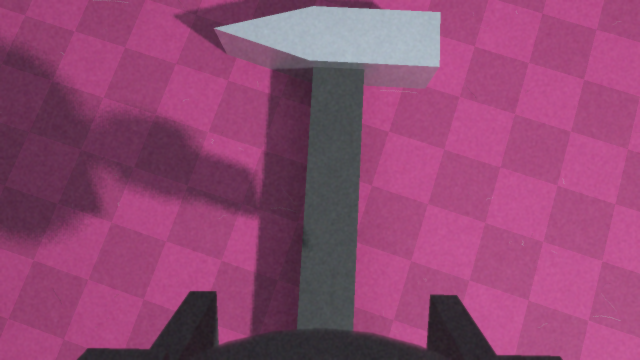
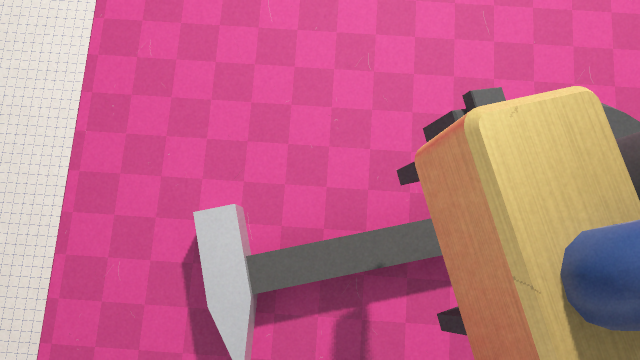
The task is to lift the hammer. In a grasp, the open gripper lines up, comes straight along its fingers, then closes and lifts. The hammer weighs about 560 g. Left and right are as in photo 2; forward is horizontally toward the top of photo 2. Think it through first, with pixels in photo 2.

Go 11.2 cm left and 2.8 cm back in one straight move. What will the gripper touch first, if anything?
Path of the gripper's tip: (433, 243) to (223, 297)
Height above the table: 6.8 cm to 6.8 cm
Nothing is in the way.
Answer: Nothing
